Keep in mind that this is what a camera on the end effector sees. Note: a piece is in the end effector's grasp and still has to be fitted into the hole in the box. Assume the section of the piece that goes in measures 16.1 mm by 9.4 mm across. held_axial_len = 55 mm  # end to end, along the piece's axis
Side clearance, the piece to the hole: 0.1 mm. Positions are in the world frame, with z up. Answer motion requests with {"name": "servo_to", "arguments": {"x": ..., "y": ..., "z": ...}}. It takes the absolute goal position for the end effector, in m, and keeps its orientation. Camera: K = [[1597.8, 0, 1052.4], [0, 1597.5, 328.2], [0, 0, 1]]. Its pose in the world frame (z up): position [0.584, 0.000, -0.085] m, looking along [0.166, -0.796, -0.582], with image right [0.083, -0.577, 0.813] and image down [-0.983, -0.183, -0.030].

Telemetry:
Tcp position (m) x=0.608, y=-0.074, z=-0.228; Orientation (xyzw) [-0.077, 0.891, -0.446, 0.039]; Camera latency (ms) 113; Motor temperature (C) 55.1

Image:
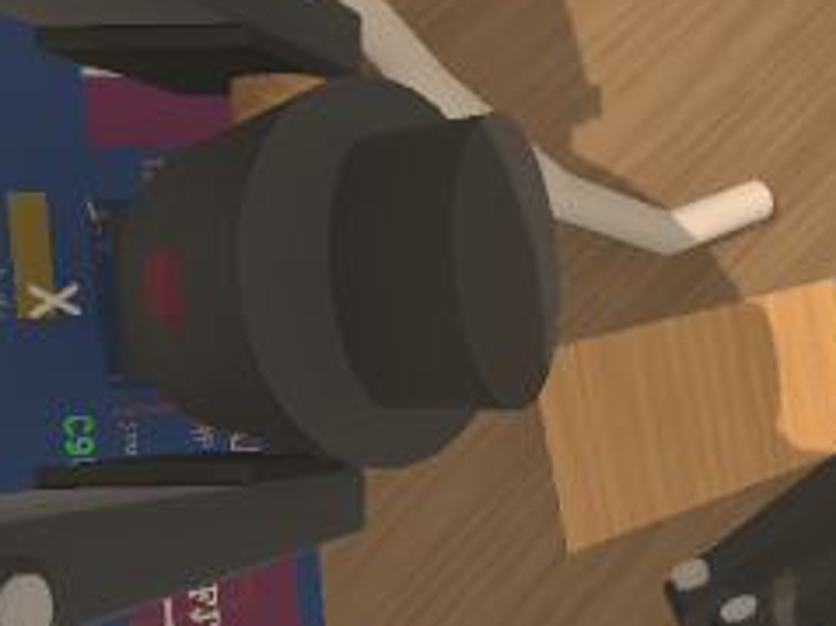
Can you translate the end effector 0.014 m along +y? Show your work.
Now at x=0.608, y=-0.074, z=-0.228
Move by x=0.000, y=0.014, z=0.000
x: 0.608 + 0.000 = 0.608
y: -0.074 + 0.014 = -0.060
z: -0.228 + 0.000 = -0.228
=> {"name": "servo_to", "arguments": {"x": 0.608, "y": -0.060, "z": -0.228}}
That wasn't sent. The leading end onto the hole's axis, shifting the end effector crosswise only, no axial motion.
{"name": "servo_to", "arguments": {"x": 0.608, "y": -0.074, "z": -0.228}}
